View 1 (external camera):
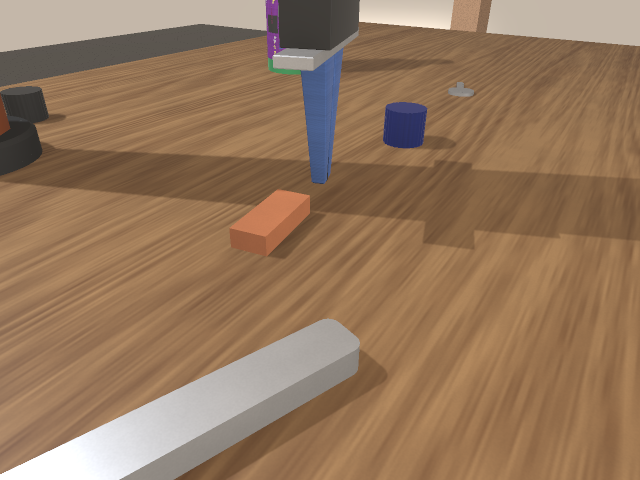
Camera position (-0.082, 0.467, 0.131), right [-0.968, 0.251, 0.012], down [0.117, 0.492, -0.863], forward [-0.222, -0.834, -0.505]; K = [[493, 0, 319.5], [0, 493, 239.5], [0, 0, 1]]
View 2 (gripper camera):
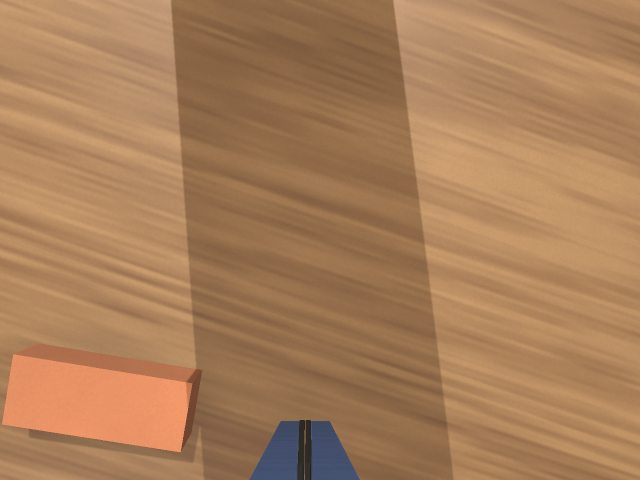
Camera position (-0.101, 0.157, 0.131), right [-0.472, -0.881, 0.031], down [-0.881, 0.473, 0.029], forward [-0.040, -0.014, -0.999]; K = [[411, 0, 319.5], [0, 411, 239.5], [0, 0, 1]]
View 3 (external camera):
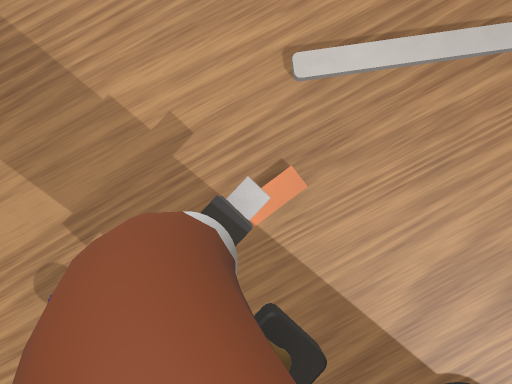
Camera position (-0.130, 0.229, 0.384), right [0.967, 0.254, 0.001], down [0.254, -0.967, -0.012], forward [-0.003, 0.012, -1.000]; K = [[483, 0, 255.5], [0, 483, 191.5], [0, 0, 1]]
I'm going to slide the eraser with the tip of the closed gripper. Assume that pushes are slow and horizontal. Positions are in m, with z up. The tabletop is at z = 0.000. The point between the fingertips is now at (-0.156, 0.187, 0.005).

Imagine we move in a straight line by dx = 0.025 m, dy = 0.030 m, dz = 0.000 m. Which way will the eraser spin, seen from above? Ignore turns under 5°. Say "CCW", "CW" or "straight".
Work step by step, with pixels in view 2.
The push goes from (305, 432) to (178, 408).
In view 2, it goes mostly left.
The center of mass is at (107, 395).
The push's line passes through the center of mass.
Pushing left, through the center of mass, slides it with almost no turn.
Answer: straight
